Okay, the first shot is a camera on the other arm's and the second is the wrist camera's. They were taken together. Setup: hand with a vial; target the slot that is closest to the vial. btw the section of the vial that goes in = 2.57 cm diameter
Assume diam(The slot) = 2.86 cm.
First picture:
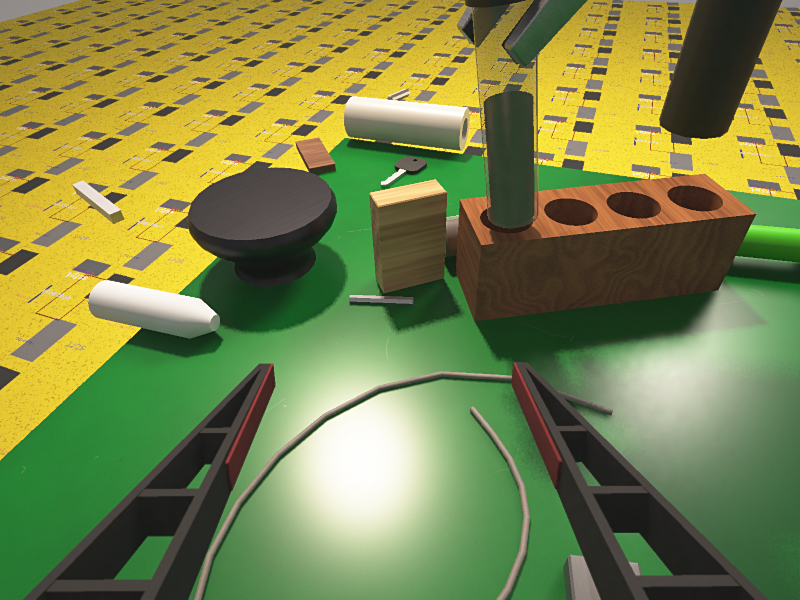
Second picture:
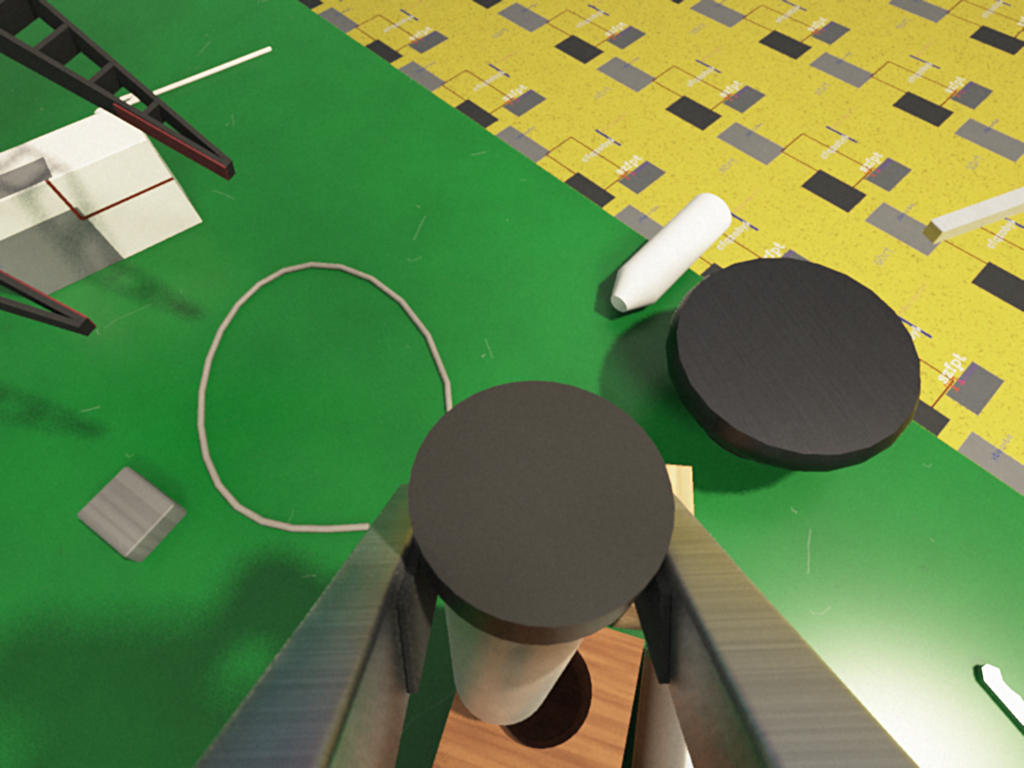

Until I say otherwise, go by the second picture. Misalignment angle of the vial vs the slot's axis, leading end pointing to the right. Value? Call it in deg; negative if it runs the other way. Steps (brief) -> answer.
Leading end at [502, 670]
50 mm back along its center line: [513, 620]
If it were straight, that would be at [488, 652]
The difference has a component of 24.5 px to the right
At about 5.15 px/mm, that's 24.5 / 5.15 = 4.8 mm
Its back end leans asin(4.8 / 50) = 6° that way, so its leading end points to the left
Answer: -6
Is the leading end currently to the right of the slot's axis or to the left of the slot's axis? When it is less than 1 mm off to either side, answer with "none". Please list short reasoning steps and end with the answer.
Leading end at [502, 670], slot at [539, 687]
Gap along the axis ≈ 7.9 mm
Pushed straight in, it lands at [504, 672]
Its miss has a component of 35.5 px to the left
Scale that way ≈ 3.63 px/mm
Offset = 35.5 / 3.63 = 9.8 mm
Answer: Left
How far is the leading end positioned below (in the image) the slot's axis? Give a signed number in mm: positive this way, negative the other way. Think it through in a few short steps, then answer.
Leading end at [502, 670], slot at [539, 687]
Gap along the axis ≈ 7.9 mm
Pushed straight in, it lands at [504, 672]
Its miss has a component of 15.6 px toward the top of the picture
Scale that way ≈ 4.06 px/mm
Offset = 15.6 / 4.06 = 3.8 mm
Answer: -3.8
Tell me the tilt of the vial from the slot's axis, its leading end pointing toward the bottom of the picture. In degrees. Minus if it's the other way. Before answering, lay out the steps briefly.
Leading end at [502, 670]
50 mm back along its center line: [513, 620]
If it were straight, that would be at [488, 652]
The difference has a component of 32.1 px toward the top of the picture
At about 5.58 px/mm, that's 32.1 / 5.58 = 5.8 mm
Its back end leans asin(5.8 / 50) = 7° that way, so its leading end points toward the bottom of the picture
Answer: 7
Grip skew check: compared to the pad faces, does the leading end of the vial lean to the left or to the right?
Left
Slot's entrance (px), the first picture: [506, 218]
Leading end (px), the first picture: [512, 216]
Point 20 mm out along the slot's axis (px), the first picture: [510, 185]
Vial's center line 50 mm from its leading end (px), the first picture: [509, 122]
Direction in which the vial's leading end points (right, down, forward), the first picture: [0.18, 0.76, 0.62]
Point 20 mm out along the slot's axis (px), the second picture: [539, 684]
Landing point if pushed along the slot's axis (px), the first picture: [511, 229]
